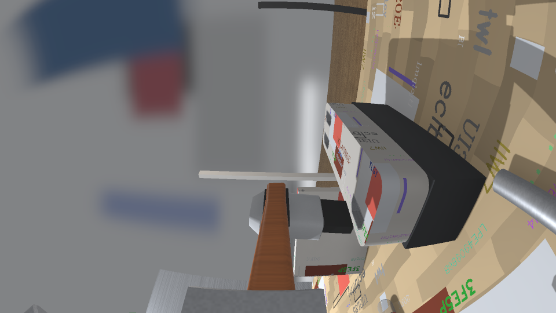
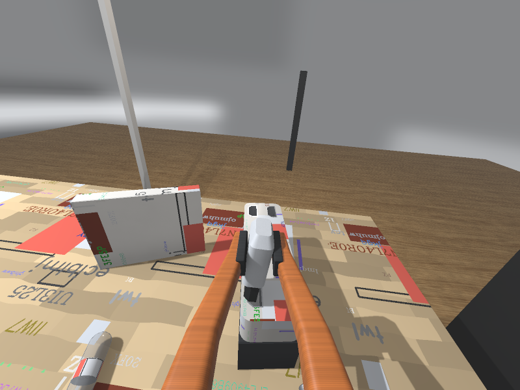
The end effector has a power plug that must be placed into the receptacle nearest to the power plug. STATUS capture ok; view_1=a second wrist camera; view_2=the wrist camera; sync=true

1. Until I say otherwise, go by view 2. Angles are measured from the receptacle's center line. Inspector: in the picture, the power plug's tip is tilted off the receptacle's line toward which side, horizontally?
Left
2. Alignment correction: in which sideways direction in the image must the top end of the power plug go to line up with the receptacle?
Left
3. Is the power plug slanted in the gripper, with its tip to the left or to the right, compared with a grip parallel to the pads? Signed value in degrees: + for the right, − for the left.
-9
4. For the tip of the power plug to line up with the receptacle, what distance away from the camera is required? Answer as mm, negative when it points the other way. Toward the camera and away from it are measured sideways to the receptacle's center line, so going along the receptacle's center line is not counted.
1
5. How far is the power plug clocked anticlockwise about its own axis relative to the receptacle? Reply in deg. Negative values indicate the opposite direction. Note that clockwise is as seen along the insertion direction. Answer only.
-3
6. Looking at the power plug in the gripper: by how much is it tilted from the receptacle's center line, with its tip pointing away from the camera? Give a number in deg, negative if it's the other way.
-1
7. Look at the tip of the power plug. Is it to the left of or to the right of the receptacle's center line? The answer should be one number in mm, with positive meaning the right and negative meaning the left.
-4
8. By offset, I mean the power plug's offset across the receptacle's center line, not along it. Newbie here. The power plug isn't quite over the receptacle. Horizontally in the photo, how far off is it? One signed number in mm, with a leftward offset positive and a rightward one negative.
+4 mm
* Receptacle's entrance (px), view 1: [356, 213]
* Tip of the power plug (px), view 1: [347, 218]
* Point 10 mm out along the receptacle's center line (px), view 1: [340, 213]
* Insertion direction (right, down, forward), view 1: [1.00, 0.02, -0.01]
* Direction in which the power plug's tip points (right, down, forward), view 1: [0.99, 0.11, 0.02]
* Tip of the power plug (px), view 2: [250, 287]
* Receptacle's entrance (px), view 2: [254, 291]
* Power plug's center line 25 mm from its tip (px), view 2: [255, 263]
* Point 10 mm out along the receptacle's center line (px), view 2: [255, 282]
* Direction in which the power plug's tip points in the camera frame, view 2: [-0.17, 0.87, 0.46]
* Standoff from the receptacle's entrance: 5 mm
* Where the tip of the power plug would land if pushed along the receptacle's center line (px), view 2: [249, 291]
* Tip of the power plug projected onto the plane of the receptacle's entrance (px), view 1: [355, 218]
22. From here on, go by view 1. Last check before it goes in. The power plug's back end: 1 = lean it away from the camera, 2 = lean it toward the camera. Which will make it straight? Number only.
1
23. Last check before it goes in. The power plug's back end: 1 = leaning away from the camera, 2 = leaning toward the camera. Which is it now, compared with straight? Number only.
2
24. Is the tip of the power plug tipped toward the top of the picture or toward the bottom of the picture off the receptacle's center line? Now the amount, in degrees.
5° down
